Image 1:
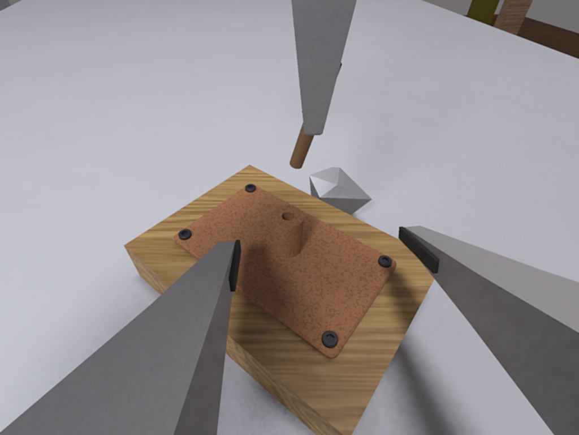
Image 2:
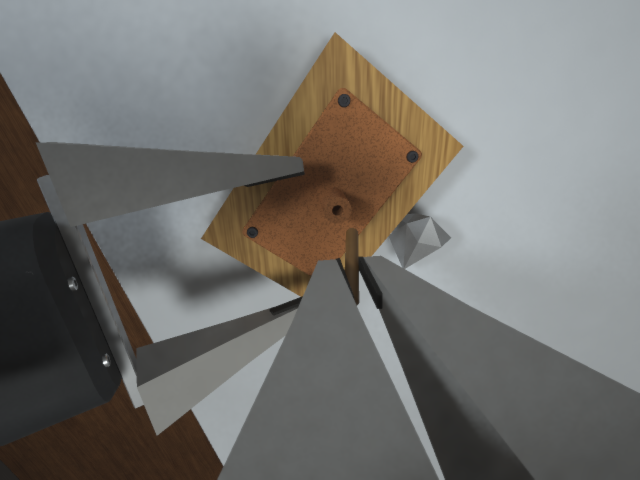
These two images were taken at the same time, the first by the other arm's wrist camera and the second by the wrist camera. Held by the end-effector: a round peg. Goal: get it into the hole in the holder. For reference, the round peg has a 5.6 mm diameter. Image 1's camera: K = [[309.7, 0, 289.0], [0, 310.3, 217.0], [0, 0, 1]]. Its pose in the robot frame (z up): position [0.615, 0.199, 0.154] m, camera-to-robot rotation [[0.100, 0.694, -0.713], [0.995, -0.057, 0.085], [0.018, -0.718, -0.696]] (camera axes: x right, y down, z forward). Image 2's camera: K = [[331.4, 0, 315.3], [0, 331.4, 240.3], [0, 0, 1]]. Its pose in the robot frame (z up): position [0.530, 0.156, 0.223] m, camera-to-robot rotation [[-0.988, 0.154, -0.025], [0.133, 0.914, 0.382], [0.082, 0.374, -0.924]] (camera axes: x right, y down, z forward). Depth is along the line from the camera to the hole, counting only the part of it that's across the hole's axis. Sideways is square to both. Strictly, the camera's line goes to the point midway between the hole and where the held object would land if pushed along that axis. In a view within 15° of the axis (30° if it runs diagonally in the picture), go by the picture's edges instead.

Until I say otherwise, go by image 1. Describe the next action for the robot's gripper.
Tilt the round peg's tail end 13° left and 10° farther from the camera, pivoting on its tip. Shift the round peg 2.8 mm left and 2.9 mm closer to the camera. Then slide it straight in.
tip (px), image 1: (296, 164)
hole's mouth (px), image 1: (288, 215)
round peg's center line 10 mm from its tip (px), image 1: (302, 146)
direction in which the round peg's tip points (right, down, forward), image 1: [-0.24, 0.56, 0.79]
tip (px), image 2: (352, 233)
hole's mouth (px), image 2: (337, 210)
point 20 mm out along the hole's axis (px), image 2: (343, 222)
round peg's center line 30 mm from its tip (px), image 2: (351, 275)
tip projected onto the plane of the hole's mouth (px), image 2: (342, 215)
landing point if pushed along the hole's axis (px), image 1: (294, 211)
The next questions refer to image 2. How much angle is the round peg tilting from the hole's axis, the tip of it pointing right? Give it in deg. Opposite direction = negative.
15
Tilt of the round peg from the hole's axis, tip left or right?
right
